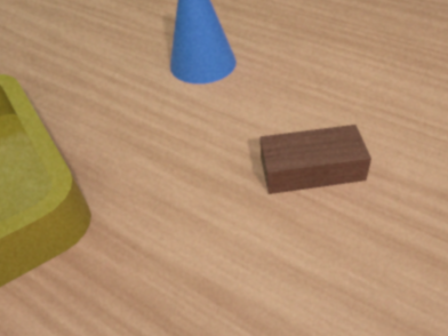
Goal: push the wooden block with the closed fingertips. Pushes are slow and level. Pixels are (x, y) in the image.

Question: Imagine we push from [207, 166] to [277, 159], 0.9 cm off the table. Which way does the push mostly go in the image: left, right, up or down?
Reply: right

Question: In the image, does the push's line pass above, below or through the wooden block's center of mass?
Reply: Through it

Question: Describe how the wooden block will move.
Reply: It slides along with almost no turn.
